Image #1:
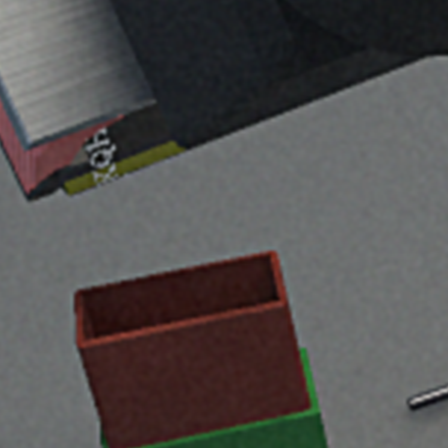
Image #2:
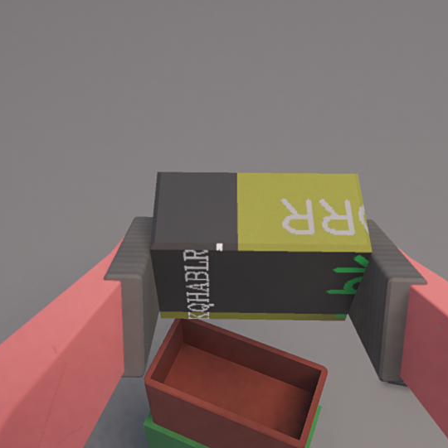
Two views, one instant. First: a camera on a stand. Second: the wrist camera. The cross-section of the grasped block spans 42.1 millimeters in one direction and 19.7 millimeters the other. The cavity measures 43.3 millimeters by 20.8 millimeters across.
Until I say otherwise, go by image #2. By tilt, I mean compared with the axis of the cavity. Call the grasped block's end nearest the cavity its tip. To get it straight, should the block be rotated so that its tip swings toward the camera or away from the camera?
Toward the camera

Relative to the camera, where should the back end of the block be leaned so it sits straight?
Away from the camera

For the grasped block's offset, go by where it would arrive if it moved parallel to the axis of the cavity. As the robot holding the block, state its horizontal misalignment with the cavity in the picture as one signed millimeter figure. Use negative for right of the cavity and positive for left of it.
-2.1 mm

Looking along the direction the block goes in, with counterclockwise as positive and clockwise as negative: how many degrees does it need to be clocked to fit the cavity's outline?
-21.9°

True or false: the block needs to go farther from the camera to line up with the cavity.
False

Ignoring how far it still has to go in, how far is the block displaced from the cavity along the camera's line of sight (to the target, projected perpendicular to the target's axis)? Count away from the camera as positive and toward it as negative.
+7.2 mm
